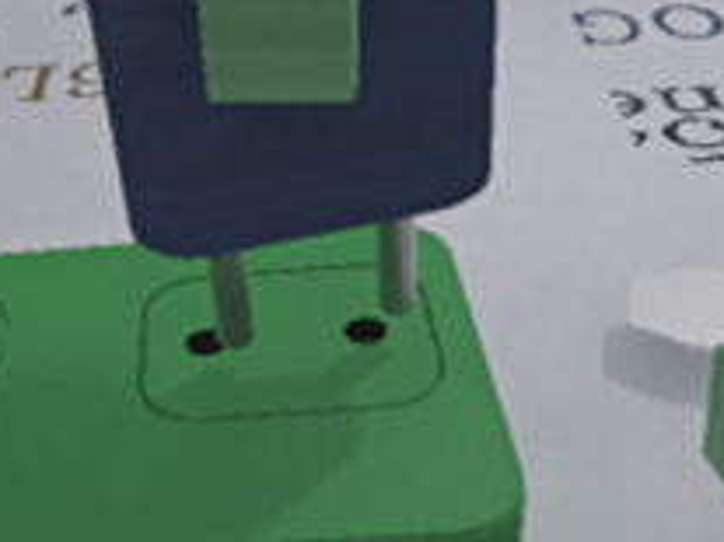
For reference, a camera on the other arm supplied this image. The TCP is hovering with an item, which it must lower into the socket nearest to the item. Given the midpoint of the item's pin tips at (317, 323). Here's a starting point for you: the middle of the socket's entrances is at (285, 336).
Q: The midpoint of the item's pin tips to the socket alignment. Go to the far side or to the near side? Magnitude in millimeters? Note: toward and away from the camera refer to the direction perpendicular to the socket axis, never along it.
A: 3.0 mm to the far side
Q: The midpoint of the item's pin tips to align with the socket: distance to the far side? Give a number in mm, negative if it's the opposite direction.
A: 3.0
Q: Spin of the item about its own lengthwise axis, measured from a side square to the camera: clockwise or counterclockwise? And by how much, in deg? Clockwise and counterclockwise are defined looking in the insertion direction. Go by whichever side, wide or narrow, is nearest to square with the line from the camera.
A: 11° counterclockwise
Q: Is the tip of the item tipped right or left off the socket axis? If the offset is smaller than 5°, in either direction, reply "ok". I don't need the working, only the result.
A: ok
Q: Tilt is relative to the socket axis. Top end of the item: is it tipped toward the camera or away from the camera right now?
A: toward
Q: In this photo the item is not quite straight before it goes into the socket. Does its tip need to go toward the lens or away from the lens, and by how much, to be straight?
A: Toward the lens, 3°
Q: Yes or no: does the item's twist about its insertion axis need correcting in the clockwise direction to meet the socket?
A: Yes
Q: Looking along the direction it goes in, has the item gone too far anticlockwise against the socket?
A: Yes
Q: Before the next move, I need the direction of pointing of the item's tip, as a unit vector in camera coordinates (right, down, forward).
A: [0.13, 0.79, 0.60]
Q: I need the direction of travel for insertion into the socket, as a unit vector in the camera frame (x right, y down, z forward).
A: [0.10, 0.82, 0.56]
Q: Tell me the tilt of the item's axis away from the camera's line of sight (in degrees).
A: 49
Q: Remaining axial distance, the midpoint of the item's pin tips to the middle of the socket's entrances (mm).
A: 4.0 mm
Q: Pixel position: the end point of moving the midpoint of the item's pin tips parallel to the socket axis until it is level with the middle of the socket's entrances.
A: (318, 350)
